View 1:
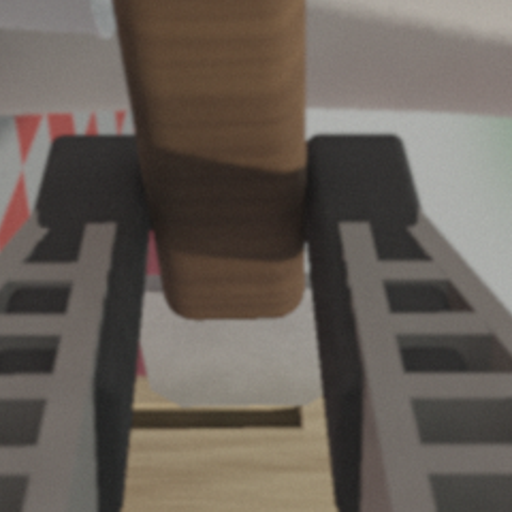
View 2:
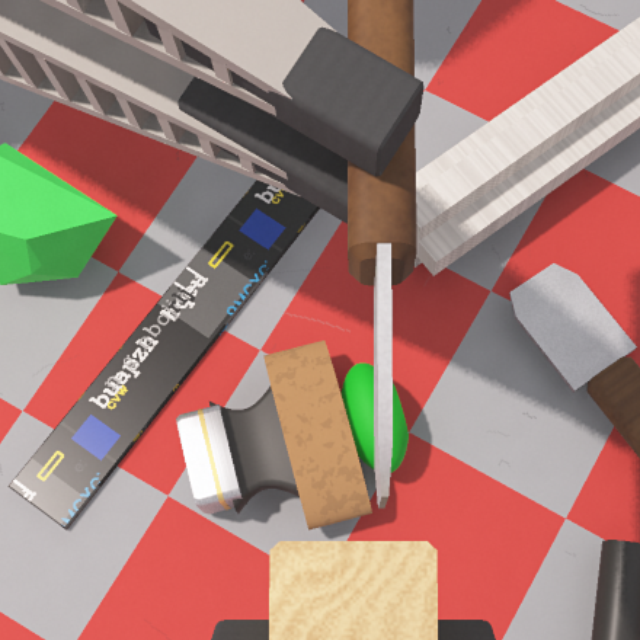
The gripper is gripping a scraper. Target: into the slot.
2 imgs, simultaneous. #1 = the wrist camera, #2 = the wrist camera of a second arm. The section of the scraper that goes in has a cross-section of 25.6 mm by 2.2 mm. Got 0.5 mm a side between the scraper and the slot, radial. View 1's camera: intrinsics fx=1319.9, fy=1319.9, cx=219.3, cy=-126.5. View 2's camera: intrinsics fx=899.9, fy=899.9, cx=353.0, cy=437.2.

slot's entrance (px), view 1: (210,416)
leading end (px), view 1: (244,402)
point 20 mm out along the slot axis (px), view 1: (208,362)
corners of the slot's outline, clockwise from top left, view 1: (121,406), (300,405), (300,426), (120,427)
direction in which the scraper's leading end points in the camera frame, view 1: [0.05, 0.67, 0.74]
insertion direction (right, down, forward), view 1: [0.01, 0.67, 0.74]
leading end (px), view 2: (383,502)
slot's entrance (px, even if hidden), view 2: (384,543)
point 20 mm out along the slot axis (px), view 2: (383,424)
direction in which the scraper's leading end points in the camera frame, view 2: [0.00, 0.99, -0.17]
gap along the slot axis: 6.4 mm
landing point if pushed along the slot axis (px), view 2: (383,542)
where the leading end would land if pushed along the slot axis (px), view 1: (244,418)

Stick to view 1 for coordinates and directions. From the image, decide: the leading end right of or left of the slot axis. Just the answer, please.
right

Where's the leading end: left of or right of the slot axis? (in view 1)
right

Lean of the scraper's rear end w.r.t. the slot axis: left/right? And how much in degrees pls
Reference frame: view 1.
2 degrees left

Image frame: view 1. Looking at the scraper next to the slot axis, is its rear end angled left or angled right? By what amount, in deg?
2 degrees left

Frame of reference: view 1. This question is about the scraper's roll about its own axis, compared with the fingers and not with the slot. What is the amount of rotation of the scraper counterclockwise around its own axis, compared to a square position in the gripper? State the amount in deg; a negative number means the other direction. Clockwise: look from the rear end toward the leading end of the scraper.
0

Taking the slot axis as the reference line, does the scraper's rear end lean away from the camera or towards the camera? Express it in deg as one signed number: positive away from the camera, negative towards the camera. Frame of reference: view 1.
0

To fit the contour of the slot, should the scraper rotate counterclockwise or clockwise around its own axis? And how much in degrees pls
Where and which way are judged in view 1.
0 degrees

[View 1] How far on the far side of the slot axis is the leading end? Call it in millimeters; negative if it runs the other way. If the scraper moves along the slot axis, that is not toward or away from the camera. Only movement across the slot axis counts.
-0.3

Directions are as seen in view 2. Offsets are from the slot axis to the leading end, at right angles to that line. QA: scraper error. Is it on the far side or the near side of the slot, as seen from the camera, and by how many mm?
Near side, 5.0 mm

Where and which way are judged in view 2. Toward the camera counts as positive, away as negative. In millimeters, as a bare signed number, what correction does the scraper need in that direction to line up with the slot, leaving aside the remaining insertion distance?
-5.0
